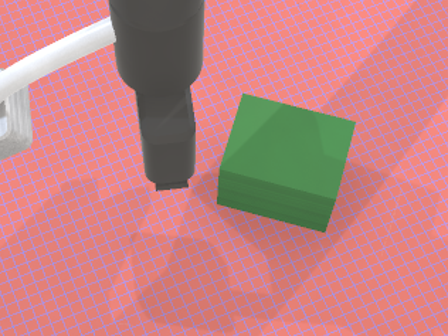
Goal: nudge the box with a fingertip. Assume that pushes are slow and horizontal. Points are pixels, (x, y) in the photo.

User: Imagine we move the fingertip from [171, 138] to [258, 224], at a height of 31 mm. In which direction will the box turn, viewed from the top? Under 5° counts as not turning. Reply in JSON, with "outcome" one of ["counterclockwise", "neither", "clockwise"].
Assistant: {"outcome": "counterclockwise"}
